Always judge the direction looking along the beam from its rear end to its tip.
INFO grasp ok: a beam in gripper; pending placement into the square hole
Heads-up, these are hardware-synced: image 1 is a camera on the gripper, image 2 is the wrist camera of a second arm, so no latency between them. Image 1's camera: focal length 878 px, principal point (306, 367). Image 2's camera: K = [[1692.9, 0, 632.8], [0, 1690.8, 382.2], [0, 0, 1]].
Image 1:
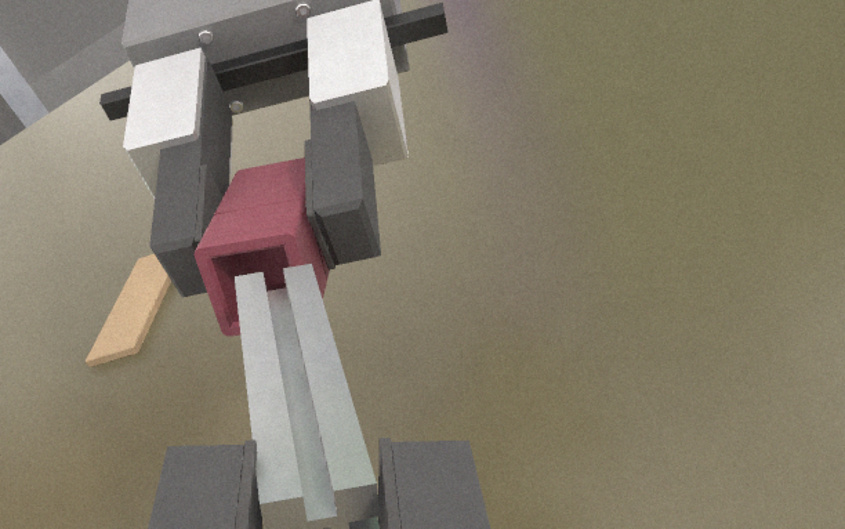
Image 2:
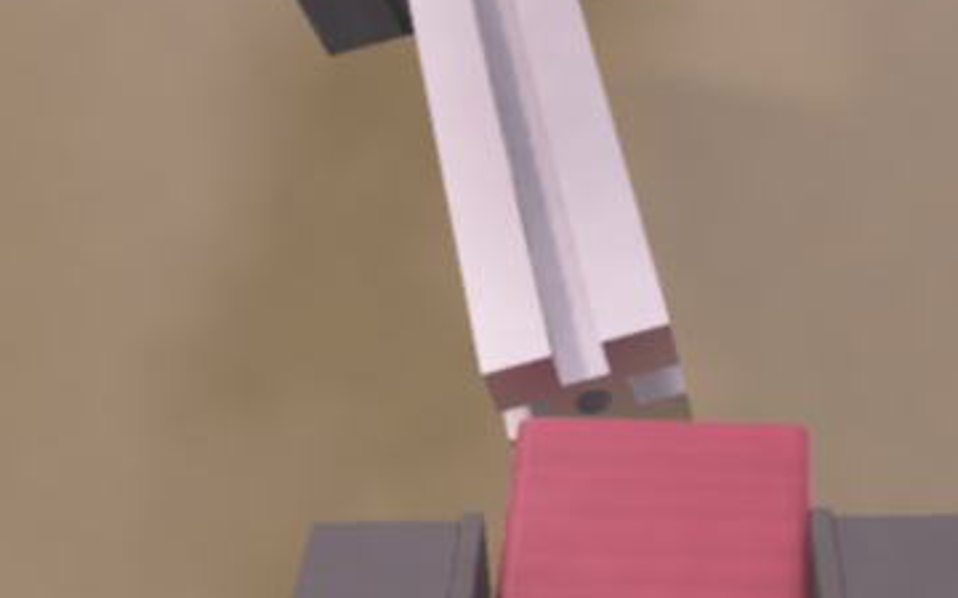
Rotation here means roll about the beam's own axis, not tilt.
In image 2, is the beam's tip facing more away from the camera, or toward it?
toward

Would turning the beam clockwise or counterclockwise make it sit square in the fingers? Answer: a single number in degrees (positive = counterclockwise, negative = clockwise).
-6

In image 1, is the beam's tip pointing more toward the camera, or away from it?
away

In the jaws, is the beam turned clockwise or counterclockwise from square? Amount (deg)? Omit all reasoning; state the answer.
6° counterclockwise
